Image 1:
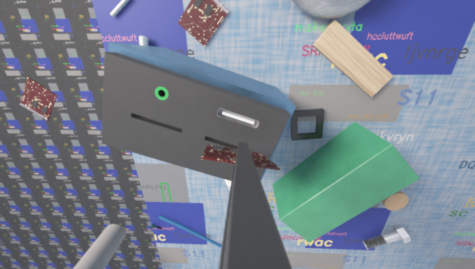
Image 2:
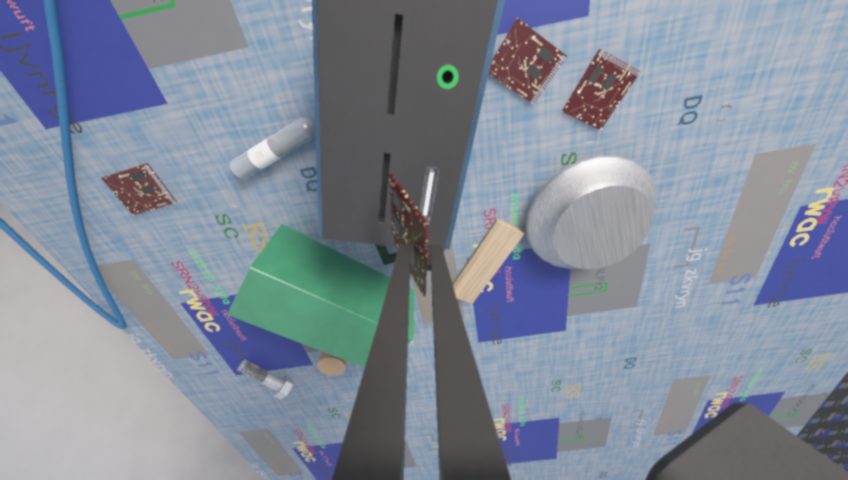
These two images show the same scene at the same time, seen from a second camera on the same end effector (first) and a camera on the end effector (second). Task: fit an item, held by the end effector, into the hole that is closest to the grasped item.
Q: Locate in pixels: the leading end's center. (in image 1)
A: (233, 149)
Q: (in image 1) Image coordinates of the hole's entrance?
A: (228, 145)
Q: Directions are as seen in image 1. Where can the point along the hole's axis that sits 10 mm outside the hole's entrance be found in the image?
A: (227, 151)
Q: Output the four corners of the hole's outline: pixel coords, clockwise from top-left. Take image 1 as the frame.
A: (205, 136), (253, 151), (251, 154), (204, 139)
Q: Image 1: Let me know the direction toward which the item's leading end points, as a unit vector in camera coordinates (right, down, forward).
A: [-0.10, -0.07, 0.99]
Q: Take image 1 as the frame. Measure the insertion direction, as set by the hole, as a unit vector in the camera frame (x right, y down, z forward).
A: [0.04, -0.40, 0.92]
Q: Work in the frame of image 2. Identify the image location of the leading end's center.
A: (391, 208)
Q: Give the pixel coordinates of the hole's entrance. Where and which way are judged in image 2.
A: (383, 189)
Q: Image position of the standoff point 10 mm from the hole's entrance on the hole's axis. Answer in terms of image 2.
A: (382, 196)
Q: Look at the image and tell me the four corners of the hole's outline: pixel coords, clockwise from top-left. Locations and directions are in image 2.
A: (383, 152), (390, 153), (384, 222), (378, 221)
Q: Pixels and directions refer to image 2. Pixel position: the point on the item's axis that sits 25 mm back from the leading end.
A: (406, 232)
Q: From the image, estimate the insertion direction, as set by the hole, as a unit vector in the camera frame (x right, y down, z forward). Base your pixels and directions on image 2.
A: [-0.02, -0.53, 0.85]
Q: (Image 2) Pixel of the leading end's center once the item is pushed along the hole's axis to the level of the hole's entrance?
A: (393, 196)
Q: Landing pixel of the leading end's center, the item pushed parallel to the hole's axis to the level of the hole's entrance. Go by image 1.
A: (234, 141)
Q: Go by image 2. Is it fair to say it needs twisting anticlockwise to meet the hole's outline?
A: No
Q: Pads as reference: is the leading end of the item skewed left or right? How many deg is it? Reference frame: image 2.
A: 21° left
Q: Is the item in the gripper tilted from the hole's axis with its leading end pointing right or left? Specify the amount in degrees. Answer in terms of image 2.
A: 21° left
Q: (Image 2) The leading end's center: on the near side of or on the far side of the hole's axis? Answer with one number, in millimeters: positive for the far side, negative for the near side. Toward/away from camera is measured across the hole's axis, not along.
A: 3.1
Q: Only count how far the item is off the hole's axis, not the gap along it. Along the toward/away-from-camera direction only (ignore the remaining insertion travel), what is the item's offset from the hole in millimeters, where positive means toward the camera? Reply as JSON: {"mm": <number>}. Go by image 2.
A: {"mm": -3.1}
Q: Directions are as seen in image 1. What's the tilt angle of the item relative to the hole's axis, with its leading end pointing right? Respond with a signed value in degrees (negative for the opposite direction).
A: -5
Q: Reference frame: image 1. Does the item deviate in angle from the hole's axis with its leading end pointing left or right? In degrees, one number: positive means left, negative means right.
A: 5
